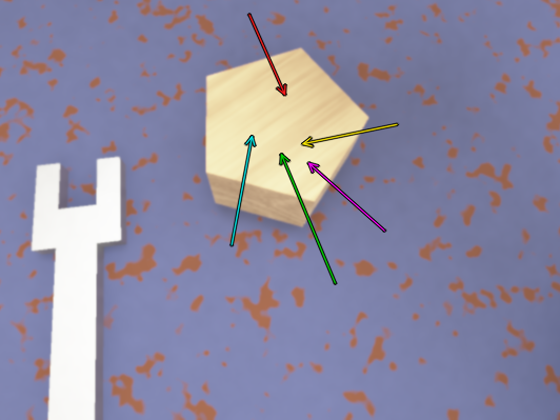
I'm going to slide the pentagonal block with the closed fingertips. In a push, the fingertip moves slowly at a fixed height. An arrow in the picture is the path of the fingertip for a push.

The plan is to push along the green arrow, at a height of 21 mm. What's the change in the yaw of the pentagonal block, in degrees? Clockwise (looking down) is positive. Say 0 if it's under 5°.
0
